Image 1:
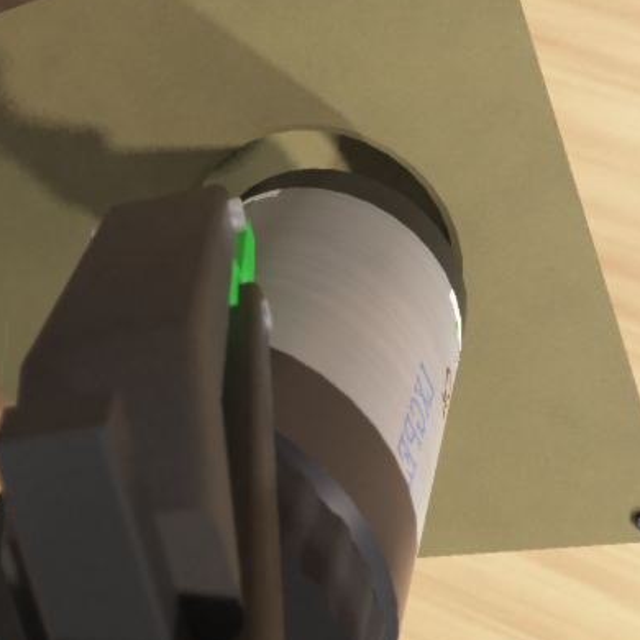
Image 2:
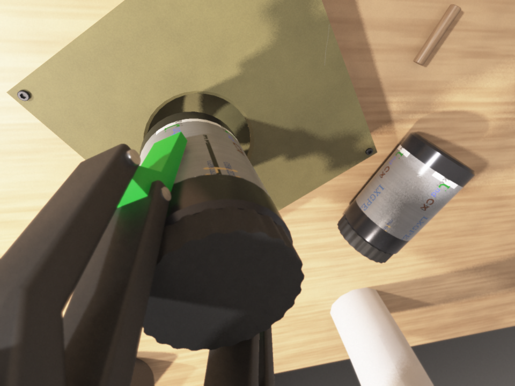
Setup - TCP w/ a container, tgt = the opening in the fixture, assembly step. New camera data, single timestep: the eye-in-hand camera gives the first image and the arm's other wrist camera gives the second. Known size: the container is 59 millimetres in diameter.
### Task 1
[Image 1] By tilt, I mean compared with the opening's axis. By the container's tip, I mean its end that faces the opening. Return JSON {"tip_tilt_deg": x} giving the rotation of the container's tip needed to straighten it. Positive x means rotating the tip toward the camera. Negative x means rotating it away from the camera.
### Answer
{"tip_tilt_deg": -3}
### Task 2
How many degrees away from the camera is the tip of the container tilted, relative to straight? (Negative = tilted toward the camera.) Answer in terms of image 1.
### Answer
-3°
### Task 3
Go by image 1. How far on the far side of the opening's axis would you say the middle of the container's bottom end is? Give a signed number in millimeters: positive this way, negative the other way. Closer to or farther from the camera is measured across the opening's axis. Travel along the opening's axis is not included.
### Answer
-2.2
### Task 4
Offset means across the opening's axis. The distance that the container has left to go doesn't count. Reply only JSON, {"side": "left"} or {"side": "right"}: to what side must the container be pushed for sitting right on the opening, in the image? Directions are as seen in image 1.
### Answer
{"side": "left"}
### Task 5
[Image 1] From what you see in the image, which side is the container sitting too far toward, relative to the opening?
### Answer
The right
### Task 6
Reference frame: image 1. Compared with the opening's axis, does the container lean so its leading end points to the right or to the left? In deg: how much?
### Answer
right, 3°
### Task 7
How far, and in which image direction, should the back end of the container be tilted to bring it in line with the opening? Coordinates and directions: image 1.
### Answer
3° to the right
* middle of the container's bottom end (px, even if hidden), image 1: [331, 287]
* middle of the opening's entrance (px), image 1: [312, 260]
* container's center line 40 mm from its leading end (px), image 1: [284, 381]
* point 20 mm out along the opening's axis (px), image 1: [297, 296]
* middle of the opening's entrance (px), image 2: [200, 145]
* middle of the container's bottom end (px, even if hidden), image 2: [191, 158]
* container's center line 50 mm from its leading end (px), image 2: [202, 204]
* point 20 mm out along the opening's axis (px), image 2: [203, 160]
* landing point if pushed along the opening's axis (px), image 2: [190, 148]
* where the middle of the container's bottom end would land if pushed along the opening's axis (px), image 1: [340, 263]
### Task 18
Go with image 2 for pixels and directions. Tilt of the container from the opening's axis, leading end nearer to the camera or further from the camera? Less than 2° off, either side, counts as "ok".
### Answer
further
